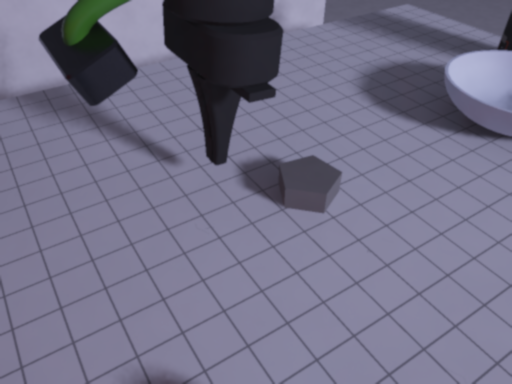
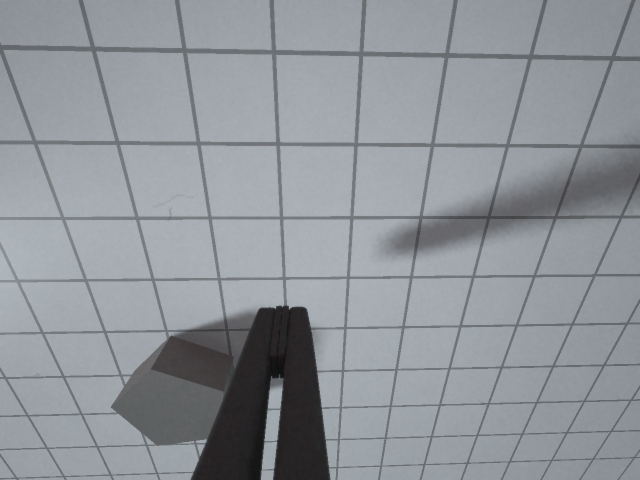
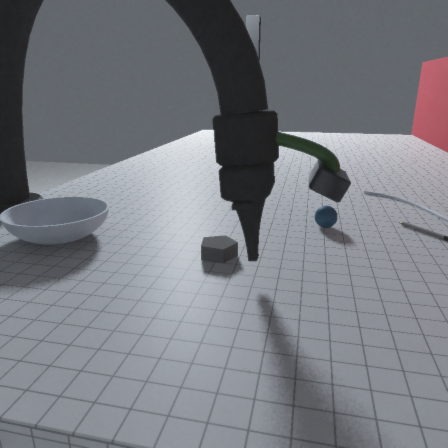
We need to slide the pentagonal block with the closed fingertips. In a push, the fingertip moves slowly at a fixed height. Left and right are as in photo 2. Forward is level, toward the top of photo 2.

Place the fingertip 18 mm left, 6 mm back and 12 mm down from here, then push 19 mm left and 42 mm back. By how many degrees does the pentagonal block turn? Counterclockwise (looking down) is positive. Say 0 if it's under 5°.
-15
